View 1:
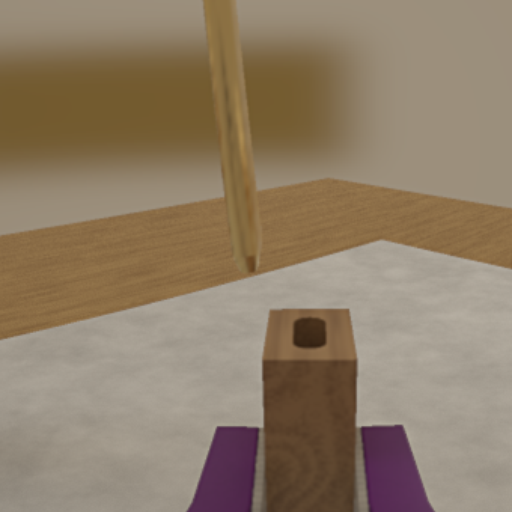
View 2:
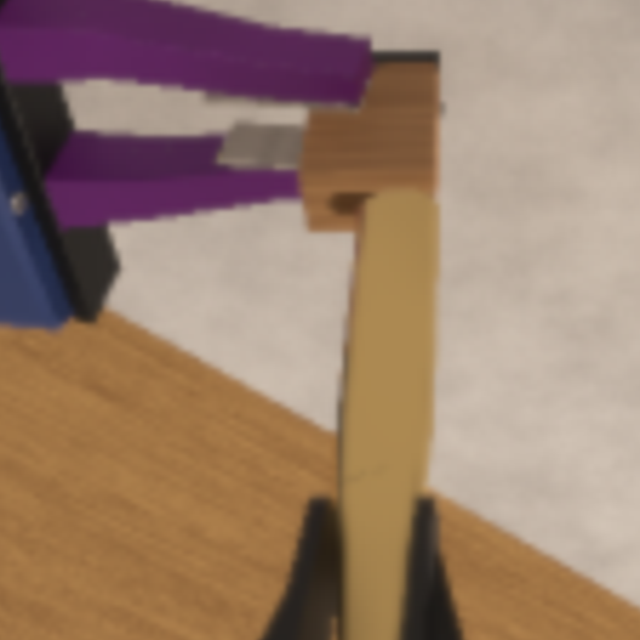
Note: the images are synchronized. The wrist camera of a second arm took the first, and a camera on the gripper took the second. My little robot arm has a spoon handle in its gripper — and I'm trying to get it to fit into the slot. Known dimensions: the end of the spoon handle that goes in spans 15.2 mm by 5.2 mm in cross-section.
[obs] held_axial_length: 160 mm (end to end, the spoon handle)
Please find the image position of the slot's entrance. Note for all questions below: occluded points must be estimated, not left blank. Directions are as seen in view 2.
[368, 202]
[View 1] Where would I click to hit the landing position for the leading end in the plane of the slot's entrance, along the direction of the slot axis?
[251, 318]
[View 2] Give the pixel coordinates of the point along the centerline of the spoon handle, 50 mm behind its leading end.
[387, 387]
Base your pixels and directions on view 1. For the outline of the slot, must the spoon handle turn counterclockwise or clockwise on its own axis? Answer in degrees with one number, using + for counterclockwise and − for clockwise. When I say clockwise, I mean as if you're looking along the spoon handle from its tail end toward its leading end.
0
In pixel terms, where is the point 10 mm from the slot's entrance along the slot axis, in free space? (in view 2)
[365, 237]
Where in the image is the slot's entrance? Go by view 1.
[309, 332]
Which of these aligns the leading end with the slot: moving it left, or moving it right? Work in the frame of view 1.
right
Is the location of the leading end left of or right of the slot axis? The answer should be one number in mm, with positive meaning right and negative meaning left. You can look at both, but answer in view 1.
-11.1
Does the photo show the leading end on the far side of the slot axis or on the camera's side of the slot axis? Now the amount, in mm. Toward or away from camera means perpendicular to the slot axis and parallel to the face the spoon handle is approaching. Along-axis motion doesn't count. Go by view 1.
far side, 8.0 mm
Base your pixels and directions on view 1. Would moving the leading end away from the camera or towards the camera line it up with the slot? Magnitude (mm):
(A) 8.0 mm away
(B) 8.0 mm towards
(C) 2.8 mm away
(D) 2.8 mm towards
B
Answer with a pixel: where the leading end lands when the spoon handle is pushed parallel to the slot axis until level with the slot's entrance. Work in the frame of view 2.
[402, 159]
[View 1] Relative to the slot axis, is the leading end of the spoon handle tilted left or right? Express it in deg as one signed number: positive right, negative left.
5
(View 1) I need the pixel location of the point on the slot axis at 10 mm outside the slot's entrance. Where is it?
[309, 281]
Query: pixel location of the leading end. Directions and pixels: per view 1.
[250, 266]
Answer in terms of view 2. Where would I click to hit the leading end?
[400, 196]
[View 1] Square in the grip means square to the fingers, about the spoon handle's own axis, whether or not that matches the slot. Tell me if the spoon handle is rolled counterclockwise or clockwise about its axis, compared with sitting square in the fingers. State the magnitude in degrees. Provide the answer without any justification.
0°
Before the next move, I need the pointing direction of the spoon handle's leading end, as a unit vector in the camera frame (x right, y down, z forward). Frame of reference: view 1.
[0.11, 0.99, 0.10]
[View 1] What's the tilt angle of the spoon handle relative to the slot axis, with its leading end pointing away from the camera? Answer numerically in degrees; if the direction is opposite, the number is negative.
-1
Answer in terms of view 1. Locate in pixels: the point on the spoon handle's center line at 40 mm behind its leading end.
[226, 59]
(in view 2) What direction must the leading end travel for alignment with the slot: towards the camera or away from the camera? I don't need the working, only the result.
away
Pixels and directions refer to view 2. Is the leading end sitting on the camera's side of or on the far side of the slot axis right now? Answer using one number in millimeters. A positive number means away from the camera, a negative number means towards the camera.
-12.3
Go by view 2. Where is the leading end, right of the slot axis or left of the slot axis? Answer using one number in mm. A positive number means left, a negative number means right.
-5.9
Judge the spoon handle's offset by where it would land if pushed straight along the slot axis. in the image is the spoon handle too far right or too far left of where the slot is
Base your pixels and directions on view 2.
too far right
